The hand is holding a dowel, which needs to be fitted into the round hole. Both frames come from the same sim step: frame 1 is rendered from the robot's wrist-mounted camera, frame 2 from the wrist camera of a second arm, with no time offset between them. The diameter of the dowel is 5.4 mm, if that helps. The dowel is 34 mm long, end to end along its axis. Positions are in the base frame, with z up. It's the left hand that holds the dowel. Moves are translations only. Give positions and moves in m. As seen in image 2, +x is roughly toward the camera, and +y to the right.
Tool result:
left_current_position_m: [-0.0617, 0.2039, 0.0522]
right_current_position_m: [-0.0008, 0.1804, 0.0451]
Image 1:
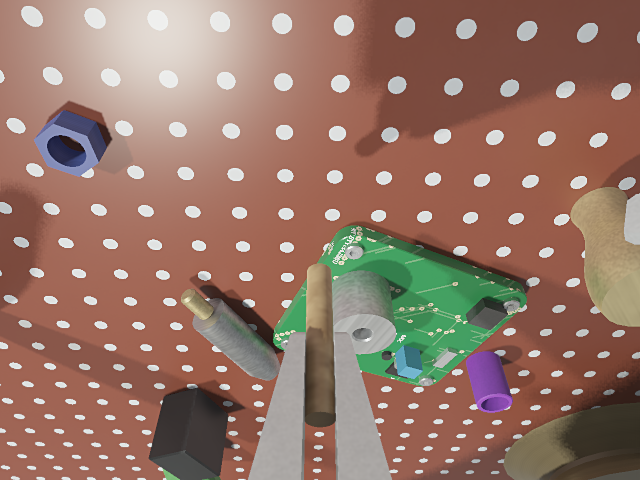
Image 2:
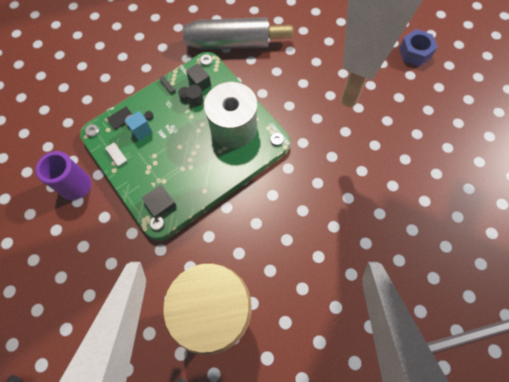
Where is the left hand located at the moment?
[-0.0617, 0.2039, 0.0522]
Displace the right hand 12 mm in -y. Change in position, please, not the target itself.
[0.0000, -0.0120, 0.0000]
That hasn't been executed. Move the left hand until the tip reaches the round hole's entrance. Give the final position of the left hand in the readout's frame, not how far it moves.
[-0.0632, 0.1633, 0.0405]
